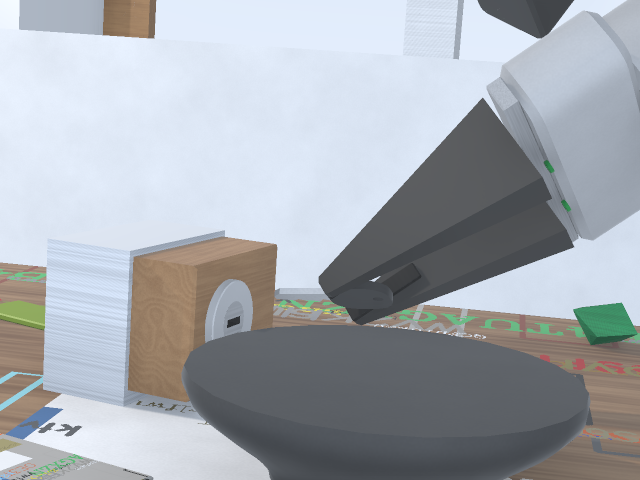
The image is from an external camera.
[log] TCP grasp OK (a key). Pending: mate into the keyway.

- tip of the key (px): [275, 294]
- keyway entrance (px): [233, 321]
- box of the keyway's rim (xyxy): [226, 315, 240, 328]
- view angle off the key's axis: 72°
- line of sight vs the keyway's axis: 63°
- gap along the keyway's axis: 3 mm
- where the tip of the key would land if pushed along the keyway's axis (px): [267, 293]
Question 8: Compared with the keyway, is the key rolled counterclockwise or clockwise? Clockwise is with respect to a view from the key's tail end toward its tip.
clockwise
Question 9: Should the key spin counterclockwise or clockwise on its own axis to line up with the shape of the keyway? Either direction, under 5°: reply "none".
counterclockwise
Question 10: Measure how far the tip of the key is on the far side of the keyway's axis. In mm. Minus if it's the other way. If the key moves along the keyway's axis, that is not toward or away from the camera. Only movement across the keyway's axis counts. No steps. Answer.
24
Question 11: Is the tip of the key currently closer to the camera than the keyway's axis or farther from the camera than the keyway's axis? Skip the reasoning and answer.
farther
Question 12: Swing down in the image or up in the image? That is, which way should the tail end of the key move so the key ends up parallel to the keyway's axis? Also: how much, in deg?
down, 9°
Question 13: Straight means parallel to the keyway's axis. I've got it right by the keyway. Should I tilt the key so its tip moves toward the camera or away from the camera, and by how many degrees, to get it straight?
Tip away from the camera, 7°
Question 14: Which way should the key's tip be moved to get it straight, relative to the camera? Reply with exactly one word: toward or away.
away
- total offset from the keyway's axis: 27 mm
